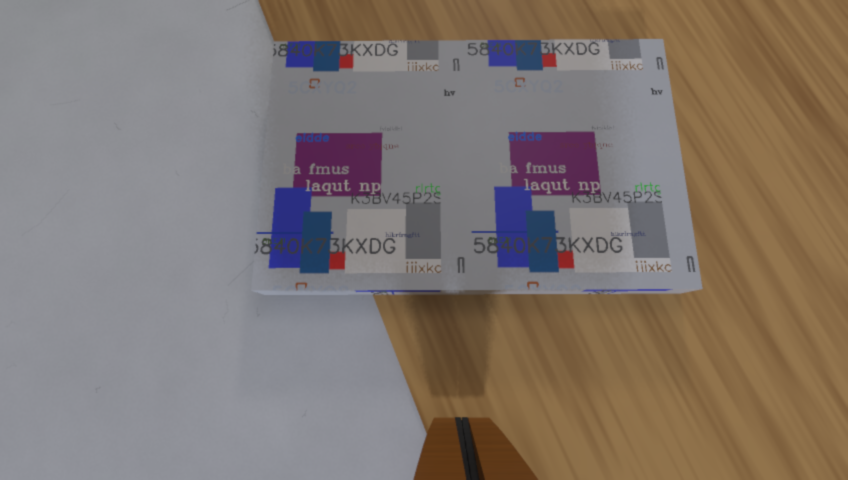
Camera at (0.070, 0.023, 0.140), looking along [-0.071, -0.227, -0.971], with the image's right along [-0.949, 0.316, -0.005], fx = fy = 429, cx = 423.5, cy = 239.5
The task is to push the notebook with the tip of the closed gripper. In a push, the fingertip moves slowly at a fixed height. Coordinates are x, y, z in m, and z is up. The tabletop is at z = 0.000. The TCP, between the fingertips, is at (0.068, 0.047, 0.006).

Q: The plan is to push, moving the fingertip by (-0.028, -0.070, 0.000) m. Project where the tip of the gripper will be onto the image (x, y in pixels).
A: (469, 180)

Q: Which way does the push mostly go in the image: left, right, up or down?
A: up

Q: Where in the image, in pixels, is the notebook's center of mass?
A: (470, 163)

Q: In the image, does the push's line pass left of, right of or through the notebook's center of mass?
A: Through it

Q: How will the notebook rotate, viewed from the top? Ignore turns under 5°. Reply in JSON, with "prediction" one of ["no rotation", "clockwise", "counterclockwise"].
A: {"prediction": "no rotation"}

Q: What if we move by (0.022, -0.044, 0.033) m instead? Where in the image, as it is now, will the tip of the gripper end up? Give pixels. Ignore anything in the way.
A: (320, 290)
